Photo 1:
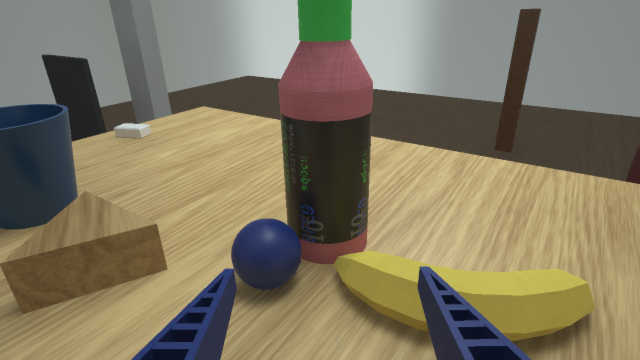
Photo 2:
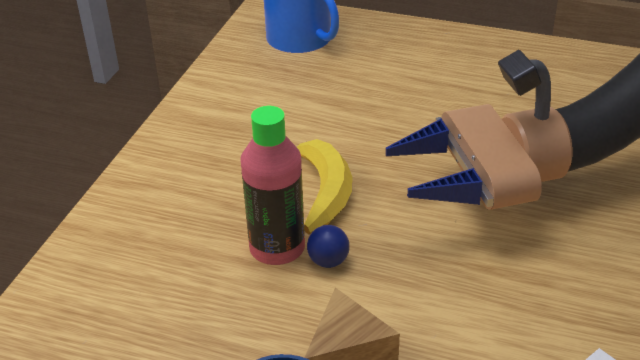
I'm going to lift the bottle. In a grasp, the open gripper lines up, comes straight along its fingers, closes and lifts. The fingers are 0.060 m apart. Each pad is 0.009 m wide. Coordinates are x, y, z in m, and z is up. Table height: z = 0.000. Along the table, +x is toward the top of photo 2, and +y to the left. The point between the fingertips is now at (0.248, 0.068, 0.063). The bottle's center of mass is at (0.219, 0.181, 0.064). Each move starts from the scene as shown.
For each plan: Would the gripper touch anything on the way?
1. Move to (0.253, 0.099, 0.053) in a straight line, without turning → No.
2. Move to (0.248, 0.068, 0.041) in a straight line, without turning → No.
